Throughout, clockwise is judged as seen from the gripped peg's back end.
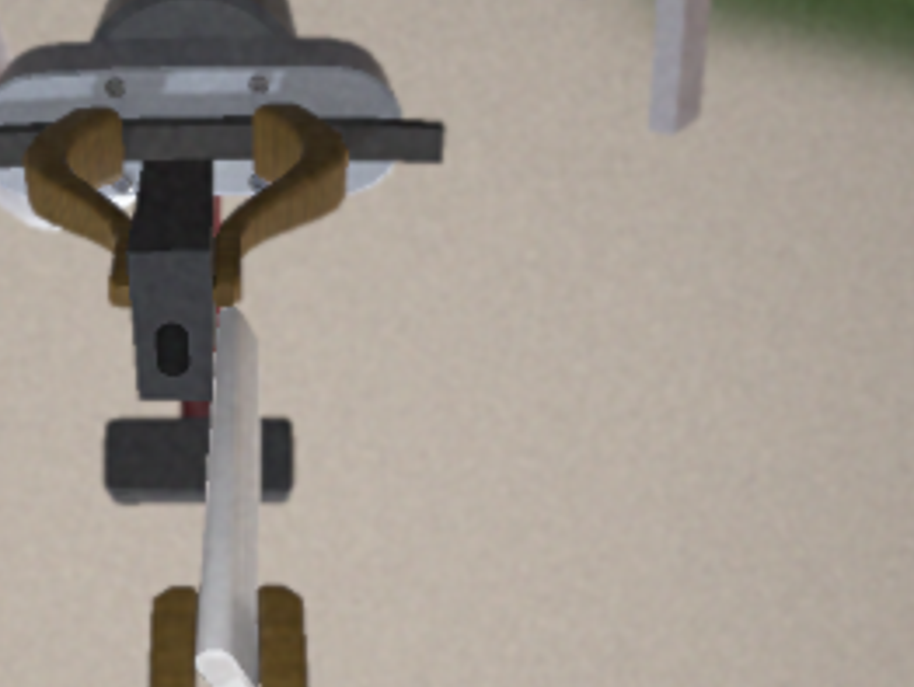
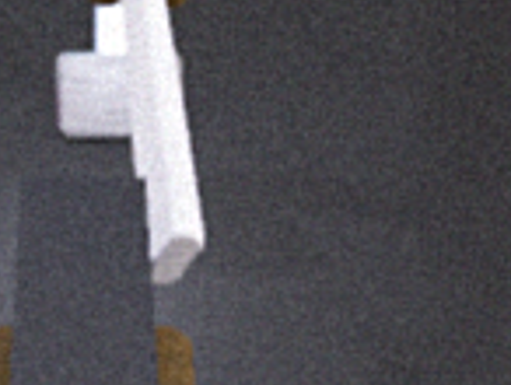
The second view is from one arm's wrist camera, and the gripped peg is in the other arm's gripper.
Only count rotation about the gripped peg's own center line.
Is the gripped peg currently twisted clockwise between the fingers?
no

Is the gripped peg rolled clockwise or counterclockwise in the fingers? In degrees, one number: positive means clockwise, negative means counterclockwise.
-27

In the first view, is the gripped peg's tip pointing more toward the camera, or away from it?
away

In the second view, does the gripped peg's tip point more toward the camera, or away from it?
toward
